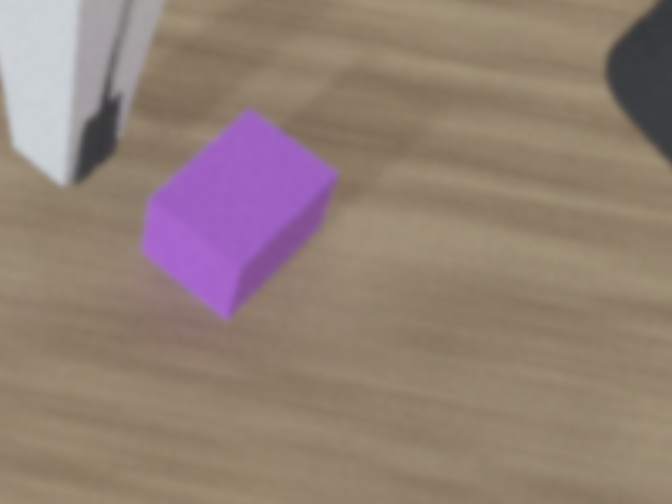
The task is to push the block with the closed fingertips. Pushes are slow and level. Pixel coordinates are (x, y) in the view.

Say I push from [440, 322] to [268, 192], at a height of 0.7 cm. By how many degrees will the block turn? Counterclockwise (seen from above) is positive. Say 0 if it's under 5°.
32
